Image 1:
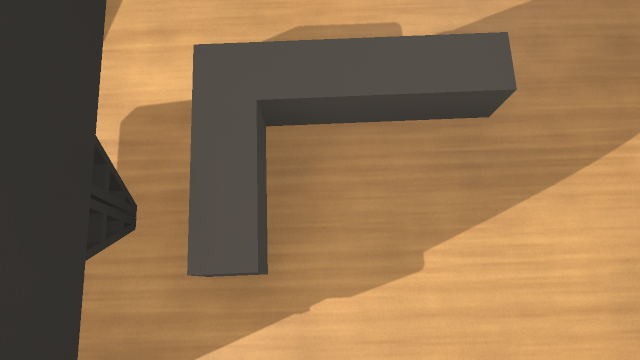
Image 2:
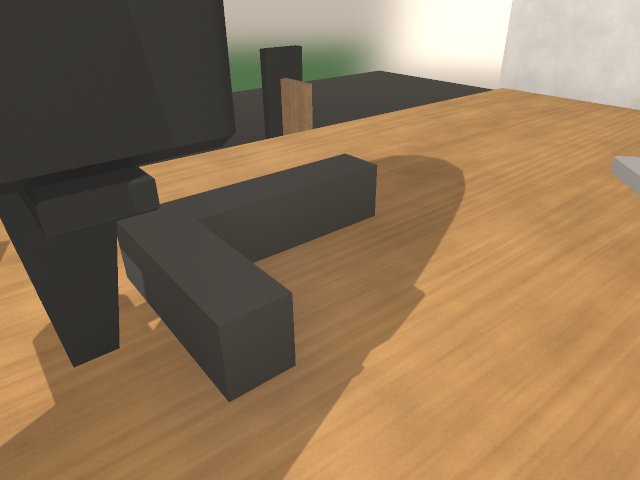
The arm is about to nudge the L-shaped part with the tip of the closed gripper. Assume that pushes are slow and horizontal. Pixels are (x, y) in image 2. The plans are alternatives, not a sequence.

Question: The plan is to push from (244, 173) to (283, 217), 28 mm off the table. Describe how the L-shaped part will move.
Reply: It slides, and turns clockwise by about 15° (seen from above).

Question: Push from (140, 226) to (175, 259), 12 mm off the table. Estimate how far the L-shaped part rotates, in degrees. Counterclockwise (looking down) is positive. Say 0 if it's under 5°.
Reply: 18

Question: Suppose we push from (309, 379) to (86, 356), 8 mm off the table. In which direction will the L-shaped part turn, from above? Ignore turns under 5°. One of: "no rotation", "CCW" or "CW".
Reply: CW

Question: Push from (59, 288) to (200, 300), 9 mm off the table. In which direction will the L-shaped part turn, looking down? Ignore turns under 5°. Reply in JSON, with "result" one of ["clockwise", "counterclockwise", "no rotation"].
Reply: {"result": "counterclockwise"}

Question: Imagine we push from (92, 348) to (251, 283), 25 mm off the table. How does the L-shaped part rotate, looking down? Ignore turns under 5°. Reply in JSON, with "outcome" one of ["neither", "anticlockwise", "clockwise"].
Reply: {"outcome": "anticlockwise"}

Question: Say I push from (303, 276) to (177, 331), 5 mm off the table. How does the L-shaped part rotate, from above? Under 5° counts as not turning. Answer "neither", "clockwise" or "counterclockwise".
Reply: clockwise

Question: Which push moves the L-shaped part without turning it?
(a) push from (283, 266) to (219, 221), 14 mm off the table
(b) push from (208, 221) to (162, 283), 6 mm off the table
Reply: (a)

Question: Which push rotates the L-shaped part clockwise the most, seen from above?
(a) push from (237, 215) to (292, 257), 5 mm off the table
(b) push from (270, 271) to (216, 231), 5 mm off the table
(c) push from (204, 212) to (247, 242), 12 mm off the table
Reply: (a)
